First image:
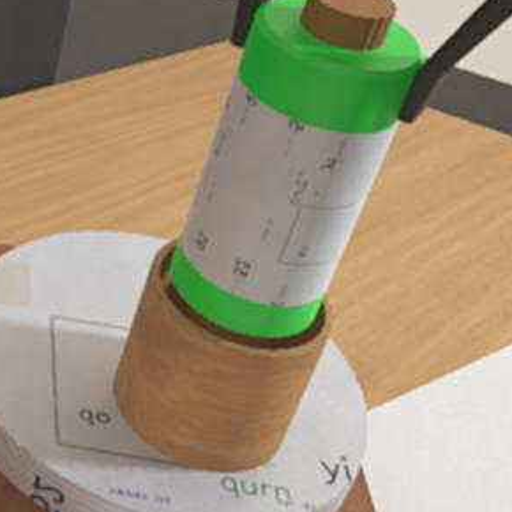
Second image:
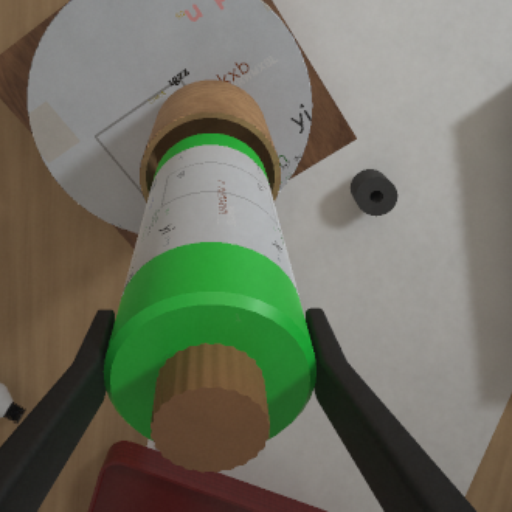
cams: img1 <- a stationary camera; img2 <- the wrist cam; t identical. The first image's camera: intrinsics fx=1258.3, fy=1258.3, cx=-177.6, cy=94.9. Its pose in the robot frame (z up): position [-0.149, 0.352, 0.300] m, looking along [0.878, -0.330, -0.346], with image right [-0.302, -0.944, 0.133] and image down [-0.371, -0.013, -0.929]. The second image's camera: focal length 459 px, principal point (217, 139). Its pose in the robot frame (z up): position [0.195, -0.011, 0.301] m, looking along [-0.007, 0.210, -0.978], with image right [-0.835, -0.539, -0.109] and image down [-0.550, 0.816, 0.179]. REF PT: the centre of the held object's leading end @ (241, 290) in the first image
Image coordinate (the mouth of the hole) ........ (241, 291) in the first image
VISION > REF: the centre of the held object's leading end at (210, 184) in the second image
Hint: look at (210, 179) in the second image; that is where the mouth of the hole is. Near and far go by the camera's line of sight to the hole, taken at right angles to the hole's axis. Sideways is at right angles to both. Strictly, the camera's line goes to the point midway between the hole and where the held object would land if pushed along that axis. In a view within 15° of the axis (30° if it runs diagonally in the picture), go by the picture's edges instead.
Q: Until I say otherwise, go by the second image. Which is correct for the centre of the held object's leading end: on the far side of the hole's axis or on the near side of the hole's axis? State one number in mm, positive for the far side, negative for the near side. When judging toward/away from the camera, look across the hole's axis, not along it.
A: 2.0
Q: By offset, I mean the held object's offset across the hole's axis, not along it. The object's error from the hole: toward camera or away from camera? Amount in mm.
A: Away from camera, 2.0 mm.
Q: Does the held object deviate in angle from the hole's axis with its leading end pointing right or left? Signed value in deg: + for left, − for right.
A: 0
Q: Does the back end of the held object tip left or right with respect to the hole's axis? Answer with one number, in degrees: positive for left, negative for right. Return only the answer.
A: 0
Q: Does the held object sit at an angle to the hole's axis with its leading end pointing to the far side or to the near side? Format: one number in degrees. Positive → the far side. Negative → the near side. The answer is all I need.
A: 0
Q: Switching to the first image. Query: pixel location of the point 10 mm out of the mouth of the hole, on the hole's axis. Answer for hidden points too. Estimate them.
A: (249, 270)
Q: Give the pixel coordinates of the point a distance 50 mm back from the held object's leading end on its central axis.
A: (282, 181)
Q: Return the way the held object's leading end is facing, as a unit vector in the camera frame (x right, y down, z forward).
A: [-0.11, 0.84, 0.54]
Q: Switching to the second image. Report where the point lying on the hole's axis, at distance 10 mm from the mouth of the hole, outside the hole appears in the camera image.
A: (210, 188)
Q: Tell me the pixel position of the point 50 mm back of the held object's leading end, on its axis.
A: (210, 244)
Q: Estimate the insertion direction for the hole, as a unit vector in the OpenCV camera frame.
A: [-0.01, -0.35, 0.94]
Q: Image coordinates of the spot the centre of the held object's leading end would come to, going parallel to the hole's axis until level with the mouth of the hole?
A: (210, 182)
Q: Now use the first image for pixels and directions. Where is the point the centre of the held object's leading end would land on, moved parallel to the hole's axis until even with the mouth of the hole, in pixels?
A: (239, 293)
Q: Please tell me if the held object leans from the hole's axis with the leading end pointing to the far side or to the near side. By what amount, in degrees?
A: 0°
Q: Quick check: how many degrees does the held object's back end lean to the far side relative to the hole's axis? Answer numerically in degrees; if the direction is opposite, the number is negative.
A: 0
